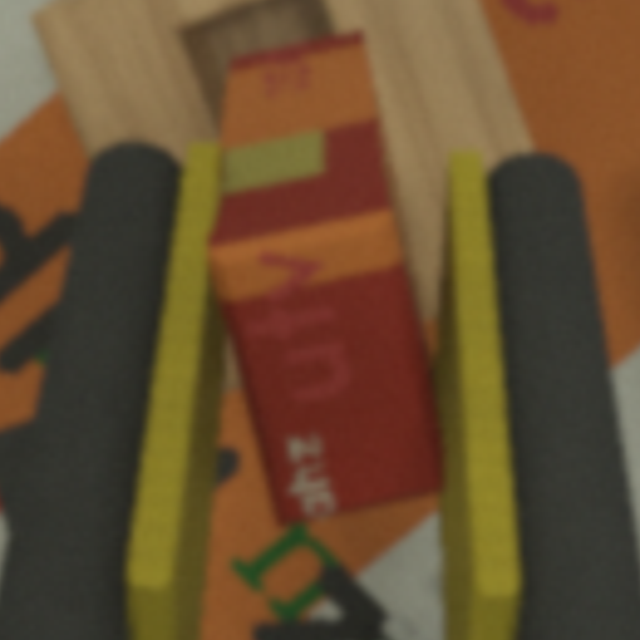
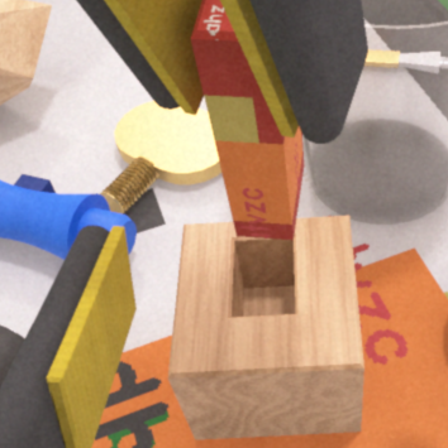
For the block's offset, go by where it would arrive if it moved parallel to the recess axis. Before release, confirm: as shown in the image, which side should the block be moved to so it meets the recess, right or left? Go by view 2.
Left
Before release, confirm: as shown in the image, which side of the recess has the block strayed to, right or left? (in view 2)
Right
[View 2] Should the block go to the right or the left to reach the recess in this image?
The left
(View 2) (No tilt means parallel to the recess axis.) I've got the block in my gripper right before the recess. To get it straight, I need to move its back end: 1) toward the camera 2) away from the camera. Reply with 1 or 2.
2
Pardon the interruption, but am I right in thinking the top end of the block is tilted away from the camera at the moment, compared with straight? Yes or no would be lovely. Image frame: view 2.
No
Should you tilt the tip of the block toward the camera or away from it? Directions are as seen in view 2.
toward
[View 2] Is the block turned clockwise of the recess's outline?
Yes.
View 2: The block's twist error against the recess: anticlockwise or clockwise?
The twist error is clockwise.
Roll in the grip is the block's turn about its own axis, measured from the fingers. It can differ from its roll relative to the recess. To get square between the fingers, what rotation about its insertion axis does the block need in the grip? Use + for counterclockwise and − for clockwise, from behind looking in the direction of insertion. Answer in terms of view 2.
-14°
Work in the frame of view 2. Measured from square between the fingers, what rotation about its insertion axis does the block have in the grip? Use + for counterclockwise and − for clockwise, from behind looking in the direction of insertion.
14°
